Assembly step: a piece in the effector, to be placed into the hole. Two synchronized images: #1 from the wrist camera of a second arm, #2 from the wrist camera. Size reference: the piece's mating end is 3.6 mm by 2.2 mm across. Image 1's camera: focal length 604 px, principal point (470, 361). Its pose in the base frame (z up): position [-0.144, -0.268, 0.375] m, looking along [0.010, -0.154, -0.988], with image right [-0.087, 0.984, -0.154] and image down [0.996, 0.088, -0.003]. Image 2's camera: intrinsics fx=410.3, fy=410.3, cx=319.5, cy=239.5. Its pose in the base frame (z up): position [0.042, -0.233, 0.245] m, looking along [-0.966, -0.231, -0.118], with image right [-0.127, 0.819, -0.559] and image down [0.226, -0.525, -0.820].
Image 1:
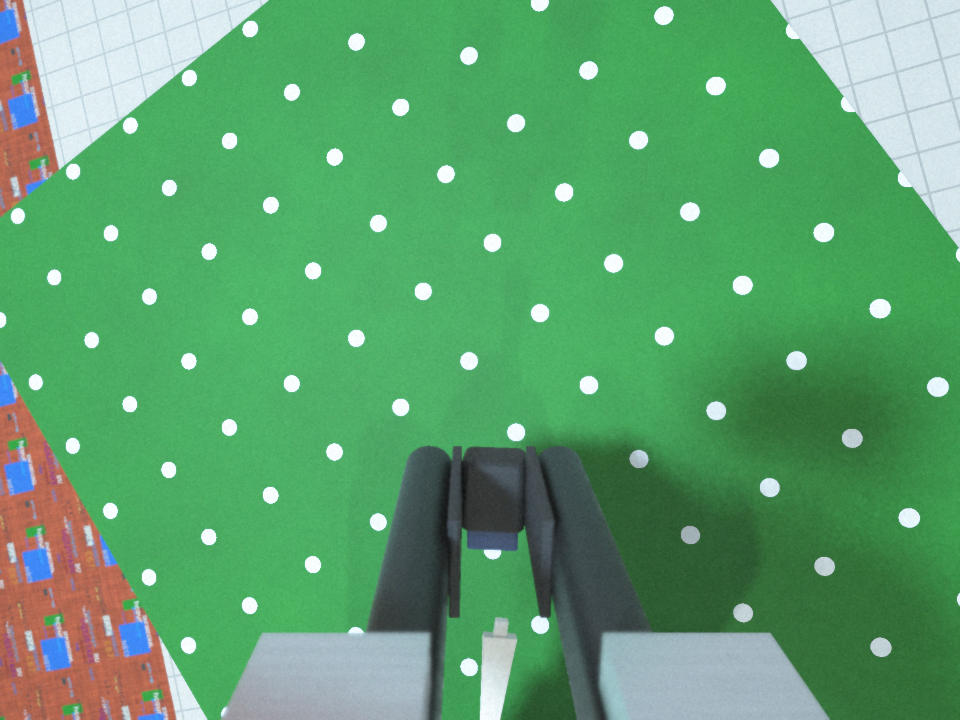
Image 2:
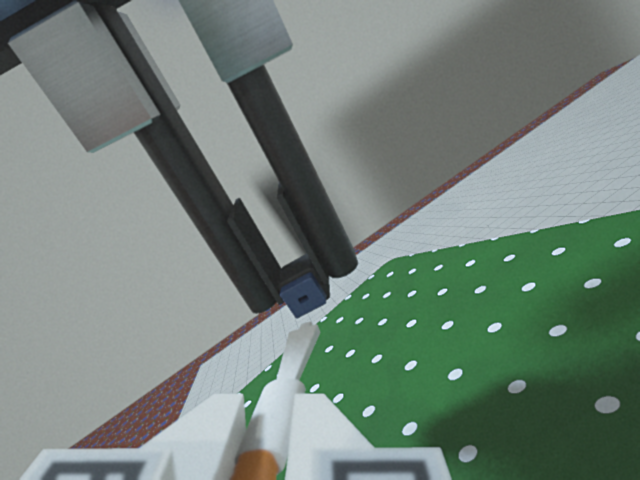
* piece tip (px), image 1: (501, 619)
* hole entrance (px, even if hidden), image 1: (493, 540)
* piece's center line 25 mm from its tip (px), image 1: (491, 707)
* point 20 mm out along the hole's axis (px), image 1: (491, 609)
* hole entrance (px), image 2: (303, 299)
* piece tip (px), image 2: (306, 325)
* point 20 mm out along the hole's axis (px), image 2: (301, 328)
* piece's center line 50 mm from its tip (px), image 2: (263, 448)
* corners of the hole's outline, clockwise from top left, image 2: (297, 299), (306, 294), (309, 299), (300, 304)
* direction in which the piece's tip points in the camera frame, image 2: [0.13, -0.27, 0.95]
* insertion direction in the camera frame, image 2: [0.00, -0.32, 0.95]
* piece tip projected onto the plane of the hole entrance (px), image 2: (308, 293)
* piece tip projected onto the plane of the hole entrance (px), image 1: (503, 542)
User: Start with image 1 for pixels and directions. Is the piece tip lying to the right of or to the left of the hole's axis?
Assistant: right
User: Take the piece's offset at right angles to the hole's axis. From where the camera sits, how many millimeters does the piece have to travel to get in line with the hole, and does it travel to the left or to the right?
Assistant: 2.8 mm, to the left
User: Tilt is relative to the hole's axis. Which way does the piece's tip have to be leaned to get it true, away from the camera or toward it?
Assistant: Toward
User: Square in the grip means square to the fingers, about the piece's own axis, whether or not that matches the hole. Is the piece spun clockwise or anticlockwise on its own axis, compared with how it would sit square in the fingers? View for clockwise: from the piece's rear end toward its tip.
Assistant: anticlockwise
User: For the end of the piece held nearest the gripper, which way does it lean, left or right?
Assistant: left
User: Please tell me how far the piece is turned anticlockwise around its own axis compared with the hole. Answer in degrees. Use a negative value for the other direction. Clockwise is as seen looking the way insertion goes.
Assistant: -10
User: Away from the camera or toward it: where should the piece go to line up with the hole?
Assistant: Away from it
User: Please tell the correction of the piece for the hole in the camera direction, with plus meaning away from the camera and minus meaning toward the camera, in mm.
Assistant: +1.1 mm
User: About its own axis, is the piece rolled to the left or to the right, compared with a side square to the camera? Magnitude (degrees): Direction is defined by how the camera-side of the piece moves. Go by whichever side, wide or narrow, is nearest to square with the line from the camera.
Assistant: Hard to tell from this view: probably between 15° left and 21° right. I'd look again from closer, or from another side.
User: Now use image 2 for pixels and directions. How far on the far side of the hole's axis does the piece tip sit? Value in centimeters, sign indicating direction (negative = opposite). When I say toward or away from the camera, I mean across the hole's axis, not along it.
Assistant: -0.24
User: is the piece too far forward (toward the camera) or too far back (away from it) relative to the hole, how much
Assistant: too far forward, 2.4 mm
